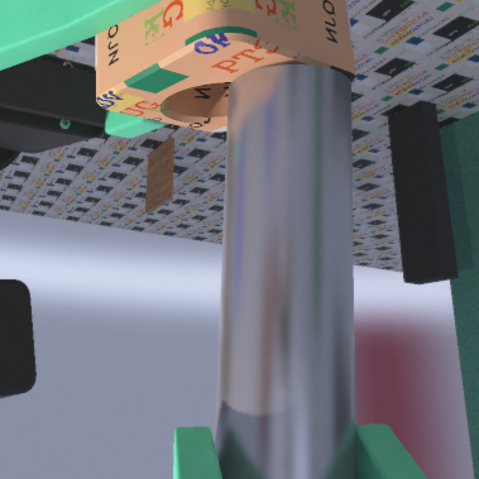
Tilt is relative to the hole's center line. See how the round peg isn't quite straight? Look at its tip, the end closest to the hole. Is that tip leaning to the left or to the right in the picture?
Right
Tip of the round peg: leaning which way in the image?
Right
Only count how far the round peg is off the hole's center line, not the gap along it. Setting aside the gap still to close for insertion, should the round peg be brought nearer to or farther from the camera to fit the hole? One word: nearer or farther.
farther
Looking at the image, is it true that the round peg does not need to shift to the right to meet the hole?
Yes
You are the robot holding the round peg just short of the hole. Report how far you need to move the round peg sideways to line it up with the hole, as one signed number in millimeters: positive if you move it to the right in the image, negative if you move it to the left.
-16.0 mm
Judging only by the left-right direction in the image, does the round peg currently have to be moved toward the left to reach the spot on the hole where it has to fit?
Yes
